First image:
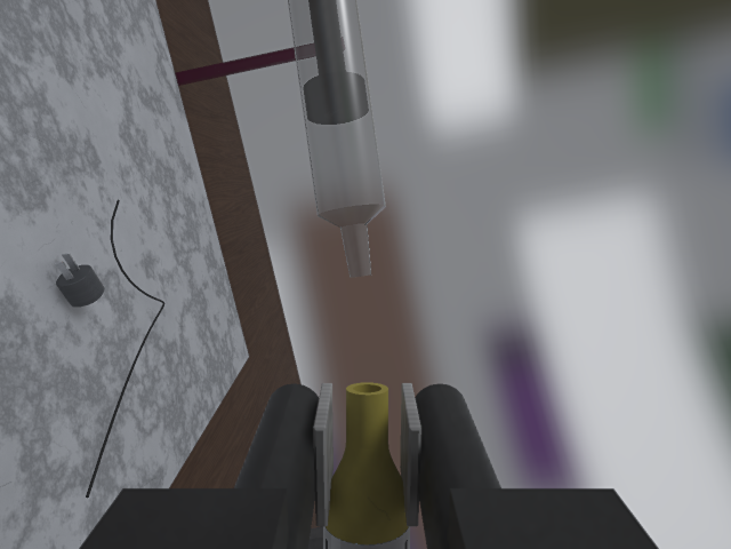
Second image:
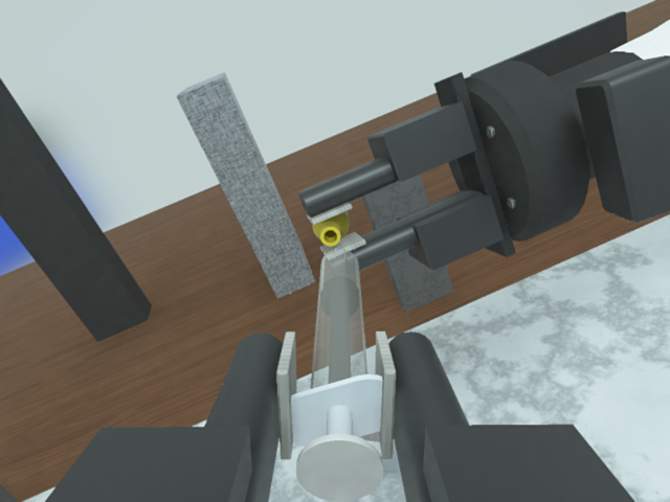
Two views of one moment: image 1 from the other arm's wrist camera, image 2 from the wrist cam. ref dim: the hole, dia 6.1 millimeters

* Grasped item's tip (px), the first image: (360, 276)
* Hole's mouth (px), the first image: (367, 388)
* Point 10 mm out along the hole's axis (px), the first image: (367, 342)
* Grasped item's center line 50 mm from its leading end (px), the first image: (327, 36)
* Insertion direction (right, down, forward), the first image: [0.00, 1.00, 0.06]
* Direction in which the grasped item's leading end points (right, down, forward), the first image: [0.14, 0.99, -0.02]
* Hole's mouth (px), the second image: (330, 236)
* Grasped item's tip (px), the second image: (339, 250)
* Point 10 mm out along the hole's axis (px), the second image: (330, 242)
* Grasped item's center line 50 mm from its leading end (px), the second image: (339, 320)
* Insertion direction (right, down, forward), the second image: [0.00, -0.27, 0.96]
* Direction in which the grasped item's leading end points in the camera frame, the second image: [0.01, -0.42, 0.91]
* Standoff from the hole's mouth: 24.4 mm
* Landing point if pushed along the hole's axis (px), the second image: (339, 236)
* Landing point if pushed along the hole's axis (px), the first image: (360, 393)

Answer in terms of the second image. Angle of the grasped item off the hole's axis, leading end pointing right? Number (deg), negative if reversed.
1

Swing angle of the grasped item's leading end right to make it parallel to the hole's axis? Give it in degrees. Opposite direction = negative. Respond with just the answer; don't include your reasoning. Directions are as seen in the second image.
-1

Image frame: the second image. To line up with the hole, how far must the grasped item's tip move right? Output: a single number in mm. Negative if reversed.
-3.9

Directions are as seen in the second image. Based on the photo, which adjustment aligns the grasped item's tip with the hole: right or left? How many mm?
Left, 3.9 mm

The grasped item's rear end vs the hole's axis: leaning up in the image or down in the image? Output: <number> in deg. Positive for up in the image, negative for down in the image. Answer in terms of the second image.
-9
